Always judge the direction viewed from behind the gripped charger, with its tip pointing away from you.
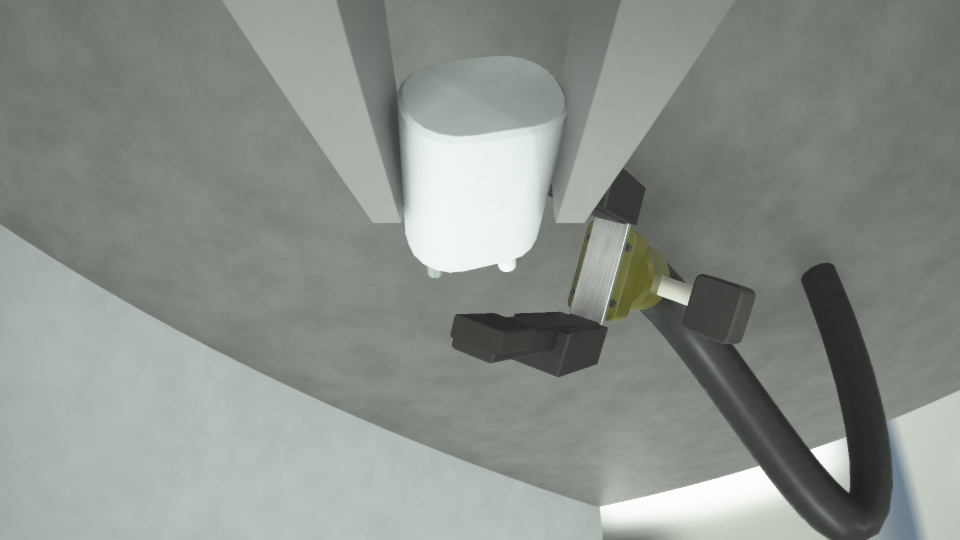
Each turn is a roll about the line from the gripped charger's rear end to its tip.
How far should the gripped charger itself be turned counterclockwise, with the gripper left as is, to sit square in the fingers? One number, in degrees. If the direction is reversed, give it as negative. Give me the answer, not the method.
-17.6
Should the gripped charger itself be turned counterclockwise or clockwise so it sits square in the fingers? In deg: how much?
Clockwise, 17.6°
